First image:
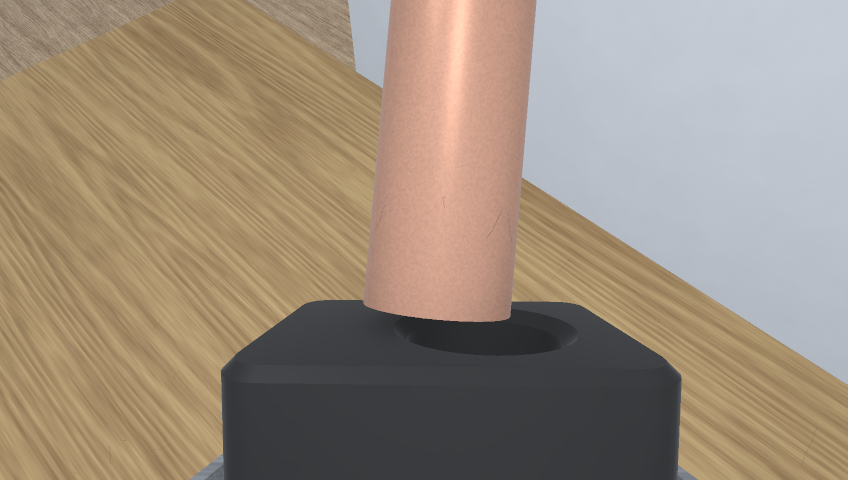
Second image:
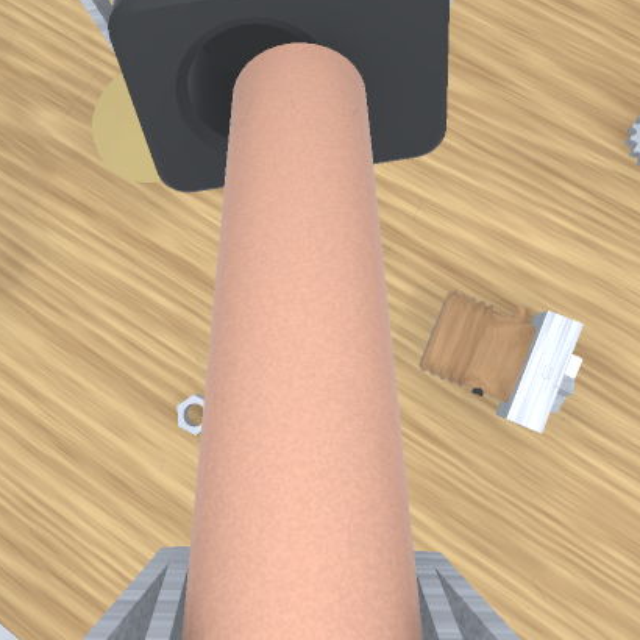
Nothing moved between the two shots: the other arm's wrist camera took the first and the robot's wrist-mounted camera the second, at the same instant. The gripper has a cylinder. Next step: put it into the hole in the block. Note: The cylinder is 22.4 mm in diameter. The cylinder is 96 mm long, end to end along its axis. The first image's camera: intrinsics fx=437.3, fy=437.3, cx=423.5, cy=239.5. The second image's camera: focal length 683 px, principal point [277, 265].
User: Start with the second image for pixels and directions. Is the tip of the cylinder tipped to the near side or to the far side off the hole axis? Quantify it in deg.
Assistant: 5 deg to the near side

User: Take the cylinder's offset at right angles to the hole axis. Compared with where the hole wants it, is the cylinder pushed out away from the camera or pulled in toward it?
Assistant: Pushed out

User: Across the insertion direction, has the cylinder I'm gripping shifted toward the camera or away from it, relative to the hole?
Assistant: It has shifted away from the camera.

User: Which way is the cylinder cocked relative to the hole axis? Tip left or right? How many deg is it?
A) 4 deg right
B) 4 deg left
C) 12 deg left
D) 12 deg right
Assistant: A

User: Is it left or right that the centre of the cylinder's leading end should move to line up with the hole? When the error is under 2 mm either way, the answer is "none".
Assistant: left

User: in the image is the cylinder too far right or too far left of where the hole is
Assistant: too far right
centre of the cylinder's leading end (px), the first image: [436, 308]
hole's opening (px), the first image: [483, 326]
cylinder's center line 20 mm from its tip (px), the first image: [447, 179]
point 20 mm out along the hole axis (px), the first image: [485, 192]
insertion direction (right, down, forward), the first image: [0.00, 1.00, 0.07]
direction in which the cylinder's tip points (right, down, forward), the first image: [-0.09, 1.00, -0.02]
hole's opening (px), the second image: [255, 93]
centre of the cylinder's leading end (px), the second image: [299, 101]
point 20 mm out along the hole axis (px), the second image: [259, 164]
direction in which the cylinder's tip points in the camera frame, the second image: [0.02, -0.78, 0.63]
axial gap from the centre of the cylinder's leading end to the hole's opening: 2.4 mm
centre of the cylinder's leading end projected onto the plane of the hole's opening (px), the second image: [298, 94]
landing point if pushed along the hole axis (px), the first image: [436, 323]
